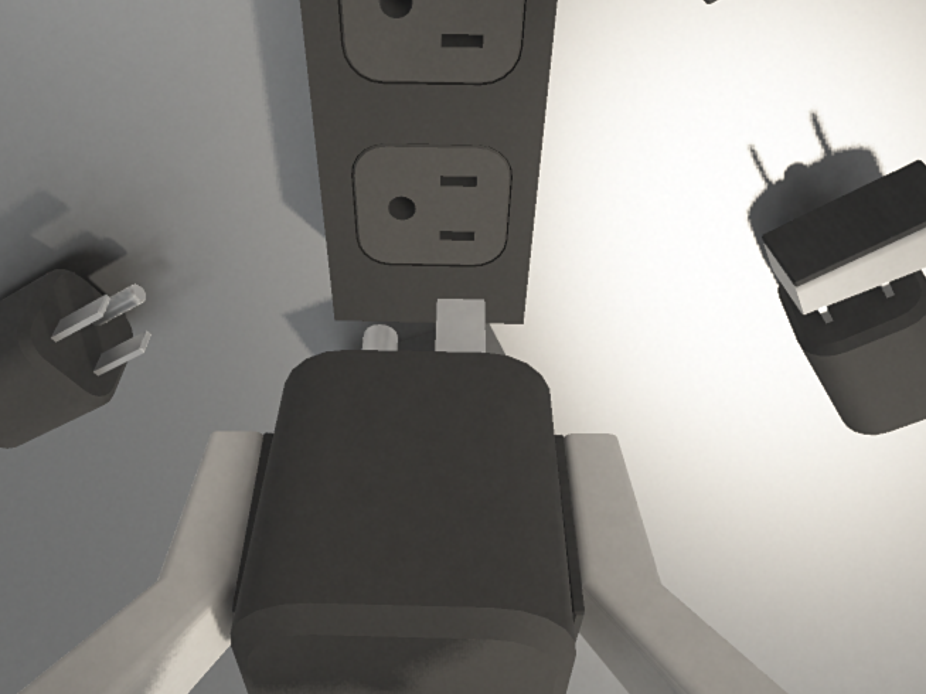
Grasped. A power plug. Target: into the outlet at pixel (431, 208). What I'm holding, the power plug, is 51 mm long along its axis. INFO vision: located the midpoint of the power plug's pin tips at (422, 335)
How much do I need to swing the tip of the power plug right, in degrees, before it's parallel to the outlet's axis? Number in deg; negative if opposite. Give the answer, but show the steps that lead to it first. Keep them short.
Tip at (422, 335)
30 mm back along its center line: (413, 513)
If it were straight, that would be at (413, 513)
The difference has a component of 0.0 px left
At about 8.77 px/mm, that's 0.0 / 8.77 = 0.0 mm
Its tail end leans asin(0.0 / 30) = 0° that way
So: 0

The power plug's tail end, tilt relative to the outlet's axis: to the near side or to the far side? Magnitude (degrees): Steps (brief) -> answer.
Tip at (422, 335)
30 mm back along its center line: (413, 513)
If it were straight, that would be at (413, 513)
The difference has a component of 0.0 px to the far side
At about 5.13 px/mm, that's 0.0 / 5.13 = 0.0 mm
Its tail end leans asin(0.0 / 30) = 0° that way
So: 0 degrees

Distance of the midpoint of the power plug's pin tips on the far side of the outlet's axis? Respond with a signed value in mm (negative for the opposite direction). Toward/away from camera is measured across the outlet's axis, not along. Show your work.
Tip at (422, 335), outlet at (431, 208)
Gap along the axis ≈ 52.2 mm
Pushed straight in, it lands at (433, 144)
Its miss has a component of 64.5 px to the near side
Scale that way ≈ 4.56 px/mm
Offset = 64.5 / 4.56 = 14.1 mm
So: -14.1
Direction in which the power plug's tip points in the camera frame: [0.03, -0.70, 0.71]
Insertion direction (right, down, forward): [0.03, -0.70, 0.71]
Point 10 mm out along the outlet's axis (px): (430, 239)
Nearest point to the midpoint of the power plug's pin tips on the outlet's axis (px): (421, 404)
